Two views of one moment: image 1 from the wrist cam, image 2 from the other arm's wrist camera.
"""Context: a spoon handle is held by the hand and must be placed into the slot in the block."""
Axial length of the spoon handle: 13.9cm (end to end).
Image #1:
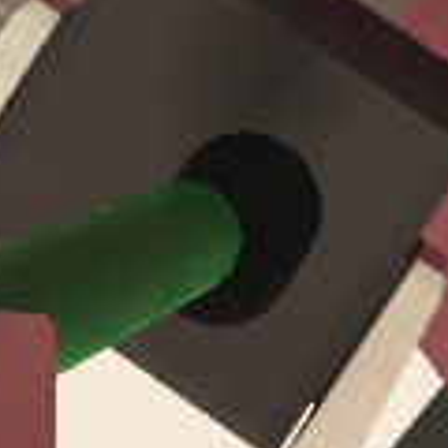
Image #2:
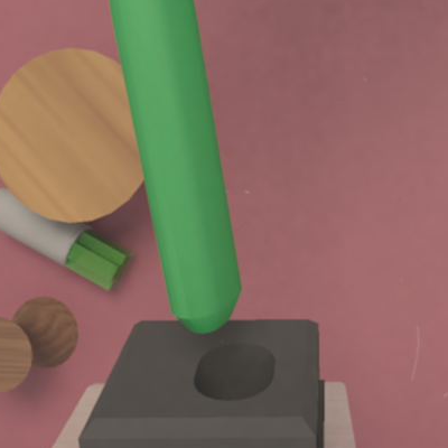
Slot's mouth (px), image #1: (232, 228)
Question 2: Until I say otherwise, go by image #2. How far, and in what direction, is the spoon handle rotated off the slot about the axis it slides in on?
29 degrees clockwise
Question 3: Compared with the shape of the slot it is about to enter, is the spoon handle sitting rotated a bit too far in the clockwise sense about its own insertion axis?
Yes
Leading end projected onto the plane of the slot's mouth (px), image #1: (190, 224)
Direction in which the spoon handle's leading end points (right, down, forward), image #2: [0.11, 0.94, 0.32]
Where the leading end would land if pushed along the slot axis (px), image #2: (214, 376)
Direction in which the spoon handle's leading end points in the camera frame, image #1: [0.18, 0.13, 0.98]
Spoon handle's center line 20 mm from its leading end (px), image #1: (116, 270)
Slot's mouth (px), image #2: (235, 370)
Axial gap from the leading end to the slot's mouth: 0.0103 m
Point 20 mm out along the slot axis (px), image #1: (204, 267)
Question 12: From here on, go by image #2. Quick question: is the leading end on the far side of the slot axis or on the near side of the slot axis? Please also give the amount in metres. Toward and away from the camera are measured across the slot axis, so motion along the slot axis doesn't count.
0.0012 m to the near side
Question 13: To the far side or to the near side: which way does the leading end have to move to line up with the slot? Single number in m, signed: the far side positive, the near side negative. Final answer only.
+0.0012
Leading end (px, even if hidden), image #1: (174, 243)
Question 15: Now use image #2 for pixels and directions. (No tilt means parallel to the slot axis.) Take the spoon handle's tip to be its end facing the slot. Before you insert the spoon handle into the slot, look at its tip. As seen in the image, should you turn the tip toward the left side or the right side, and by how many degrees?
The left side, 6 degrees
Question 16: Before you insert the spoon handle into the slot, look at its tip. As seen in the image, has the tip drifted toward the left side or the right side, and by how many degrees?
The right side, 6 degrees
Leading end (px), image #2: (211, 320)
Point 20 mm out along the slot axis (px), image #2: (229, 260)
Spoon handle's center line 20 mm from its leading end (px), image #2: (189, 204)
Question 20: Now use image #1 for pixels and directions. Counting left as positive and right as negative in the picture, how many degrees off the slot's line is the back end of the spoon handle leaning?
5°
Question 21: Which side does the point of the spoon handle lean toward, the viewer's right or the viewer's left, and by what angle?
The viewer's right, 5°
